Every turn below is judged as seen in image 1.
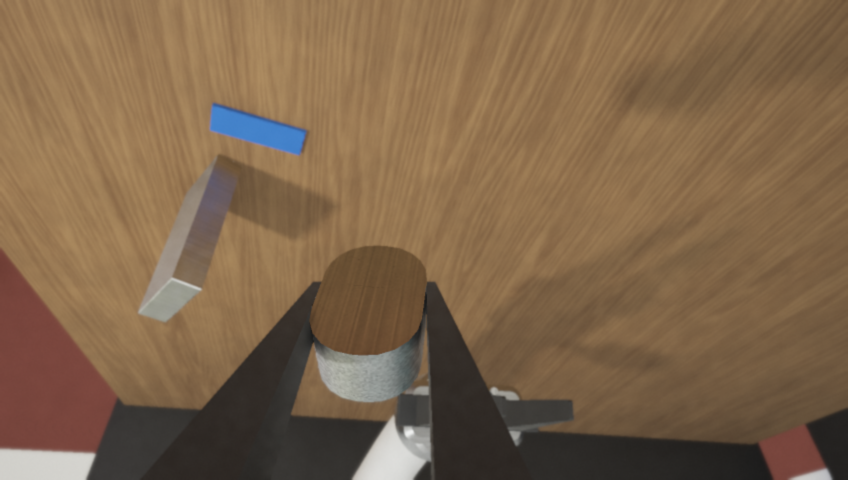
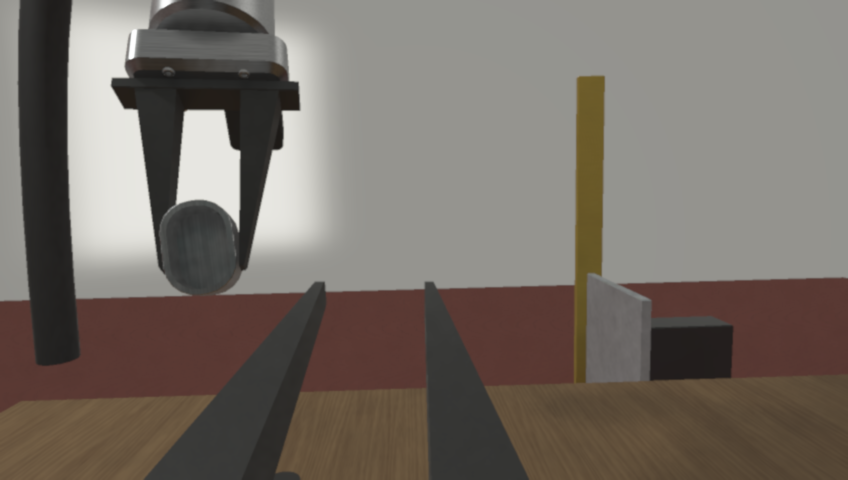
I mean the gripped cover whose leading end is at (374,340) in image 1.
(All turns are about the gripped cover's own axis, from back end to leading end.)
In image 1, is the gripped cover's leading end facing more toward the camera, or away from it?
Away

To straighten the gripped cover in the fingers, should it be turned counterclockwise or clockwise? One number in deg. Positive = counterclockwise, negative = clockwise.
6

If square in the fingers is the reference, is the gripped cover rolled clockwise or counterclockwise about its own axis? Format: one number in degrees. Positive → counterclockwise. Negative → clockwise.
-6
